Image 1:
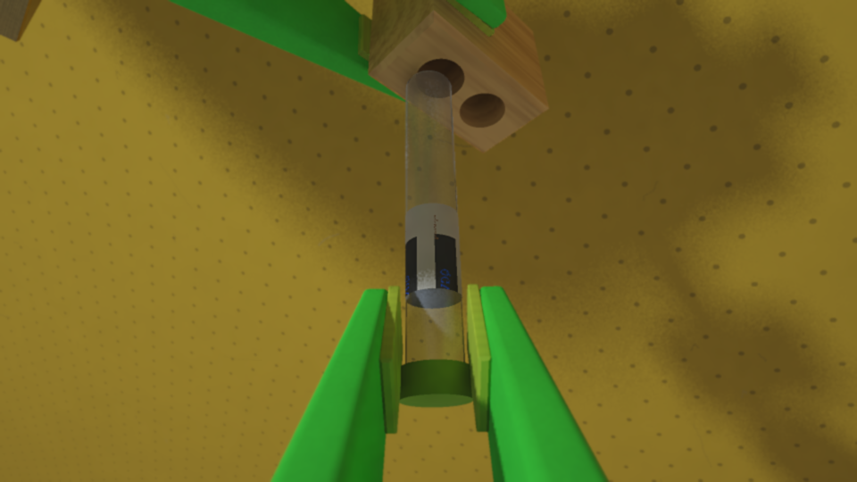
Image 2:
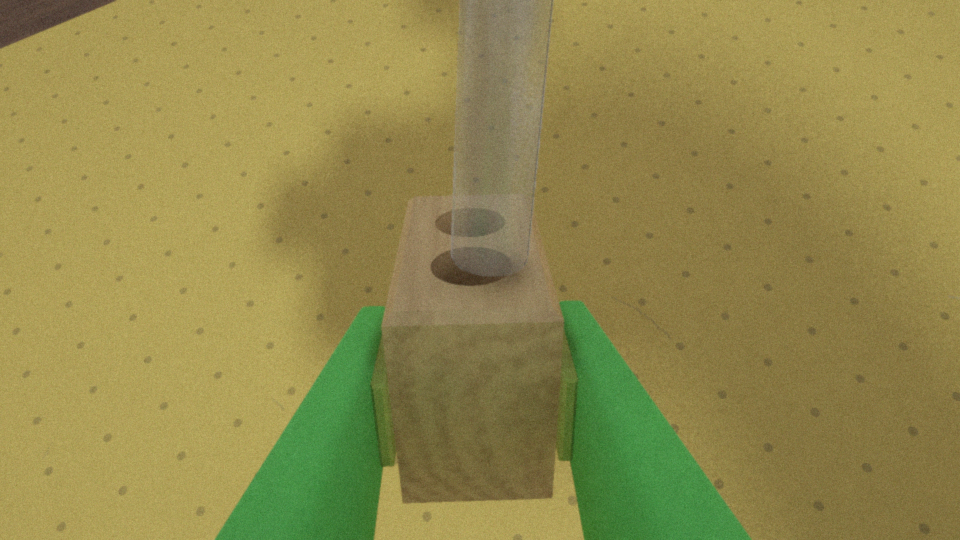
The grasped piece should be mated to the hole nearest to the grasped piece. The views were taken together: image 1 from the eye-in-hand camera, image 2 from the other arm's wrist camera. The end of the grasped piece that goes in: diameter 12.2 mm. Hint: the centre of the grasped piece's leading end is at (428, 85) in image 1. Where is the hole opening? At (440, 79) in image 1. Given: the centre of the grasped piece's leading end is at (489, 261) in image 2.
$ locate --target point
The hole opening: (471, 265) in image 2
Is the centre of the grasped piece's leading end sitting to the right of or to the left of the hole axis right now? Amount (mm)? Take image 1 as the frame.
Left, 3.2 mm

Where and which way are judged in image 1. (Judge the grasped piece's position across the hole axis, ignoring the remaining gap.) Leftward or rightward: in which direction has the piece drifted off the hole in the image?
Leftward

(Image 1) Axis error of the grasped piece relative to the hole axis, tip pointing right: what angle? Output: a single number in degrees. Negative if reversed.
0.3

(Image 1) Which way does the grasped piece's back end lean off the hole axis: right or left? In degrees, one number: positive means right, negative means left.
-0.3

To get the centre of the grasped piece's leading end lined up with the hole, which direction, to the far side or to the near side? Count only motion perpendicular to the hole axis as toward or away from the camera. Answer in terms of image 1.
Near side

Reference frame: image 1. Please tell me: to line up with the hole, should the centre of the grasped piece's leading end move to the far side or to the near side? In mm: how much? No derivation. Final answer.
Near side, 0.8 mm

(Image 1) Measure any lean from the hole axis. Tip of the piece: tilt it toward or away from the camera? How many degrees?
Away, 5.7°

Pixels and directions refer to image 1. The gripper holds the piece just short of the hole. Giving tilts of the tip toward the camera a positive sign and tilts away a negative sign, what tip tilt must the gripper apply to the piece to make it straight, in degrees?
-5.7°
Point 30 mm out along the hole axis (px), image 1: (444, 163)
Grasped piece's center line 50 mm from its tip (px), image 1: (432, 253)
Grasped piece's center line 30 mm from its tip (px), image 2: (502, 59)
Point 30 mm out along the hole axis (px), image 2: (466, 70)
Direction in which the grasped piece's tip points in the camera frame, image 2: [-0.05, 0.90, 0.42]
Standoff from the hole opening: 1.5 mm
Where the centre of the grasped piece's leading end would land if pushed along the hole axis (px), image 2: (489, 269)
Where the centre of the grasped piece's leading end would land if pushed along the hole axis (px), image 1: (428, 82)

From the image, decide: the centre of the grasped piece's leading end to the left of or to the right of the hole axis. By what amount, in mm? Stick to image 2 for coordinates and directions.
Right, 2.8 mm

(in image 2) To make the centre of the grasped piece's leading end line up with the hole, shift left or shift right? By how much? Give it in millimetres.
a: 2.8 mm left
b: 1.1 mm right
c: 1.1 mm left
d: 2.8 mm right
a
